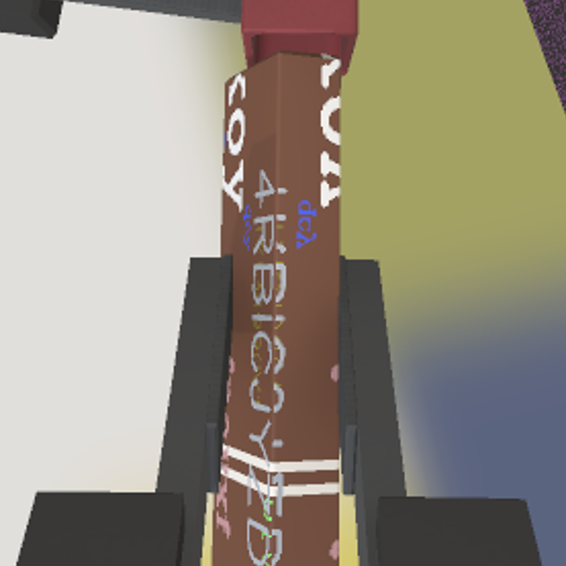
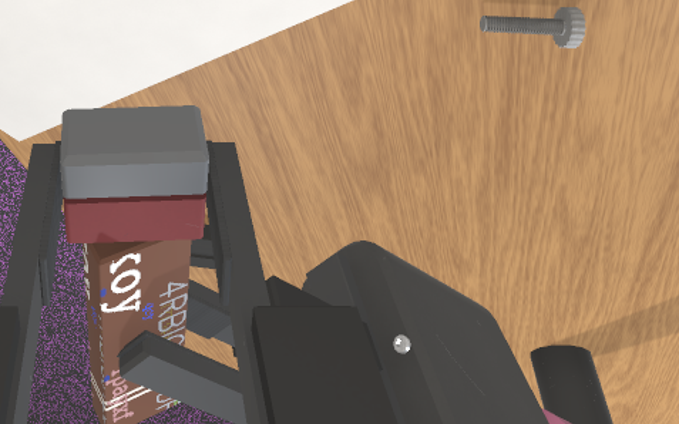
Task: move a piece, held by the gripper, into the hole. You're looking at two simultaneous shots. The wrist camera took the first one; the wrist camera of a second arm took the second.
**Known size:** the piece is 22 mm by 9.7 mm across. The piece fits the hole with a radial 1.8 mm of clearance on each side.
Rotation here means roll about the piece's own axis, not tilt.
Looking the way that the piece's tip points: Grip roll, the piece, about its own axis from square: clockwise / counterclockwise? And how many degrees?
Clockwise, 23 deg
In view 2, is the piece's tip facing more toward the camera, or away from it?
Toward
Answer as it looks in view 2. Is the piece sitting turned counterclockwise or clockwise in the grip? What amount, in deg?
Counterclockwise, 23 deg
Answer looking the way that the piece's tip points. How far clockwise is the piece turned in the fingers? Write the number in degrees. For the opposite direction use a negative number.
23
